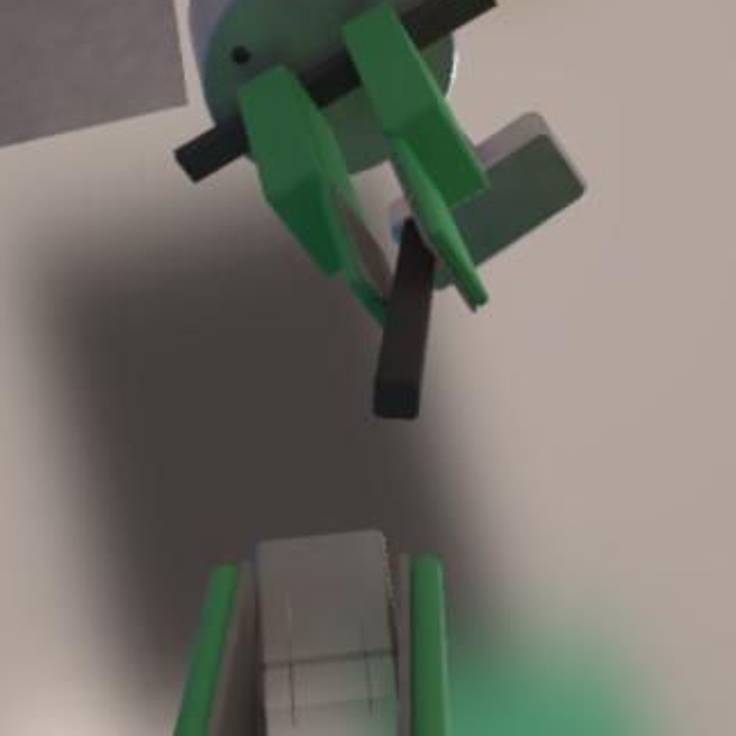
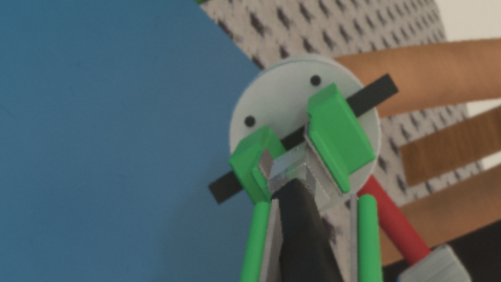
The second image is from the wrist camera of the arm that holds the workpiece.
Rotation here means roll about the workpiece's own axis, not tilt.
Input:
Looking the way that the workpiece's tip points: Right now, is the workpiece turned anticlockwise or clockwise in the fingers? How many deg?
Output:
anticlockwise, 31.8°
